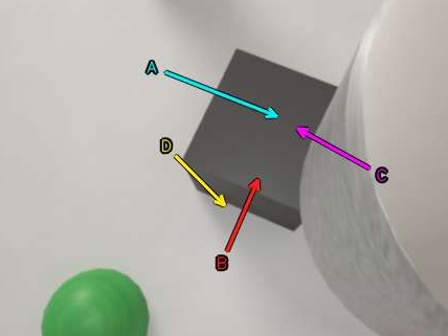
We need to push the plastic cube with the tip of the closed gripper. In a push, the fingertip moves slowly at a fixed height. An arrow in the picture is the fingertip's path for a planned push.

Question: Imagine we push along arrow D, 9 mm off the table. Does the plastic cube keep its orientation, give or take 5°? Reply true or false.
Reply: false
